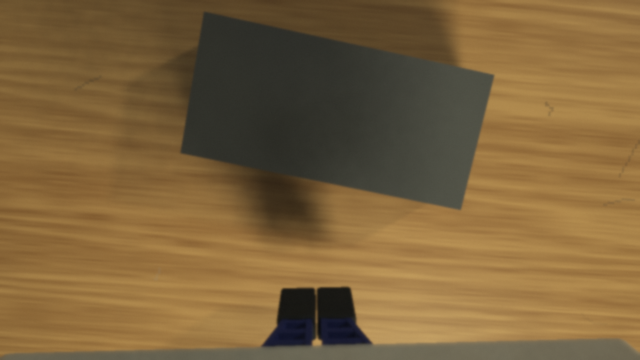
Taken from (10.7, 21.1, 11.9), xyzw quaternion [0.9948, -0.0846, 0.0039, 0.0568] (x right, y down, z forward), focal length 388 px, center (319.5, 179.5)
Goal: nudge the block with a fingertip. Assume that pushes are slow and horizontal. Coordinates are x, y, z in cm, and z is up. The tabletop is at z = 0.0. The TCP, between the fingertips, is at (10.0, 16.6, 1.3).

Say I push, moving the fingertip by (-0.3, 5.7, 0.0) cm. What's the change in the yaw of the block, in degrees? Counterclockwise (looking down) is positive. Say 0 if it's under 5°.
-30
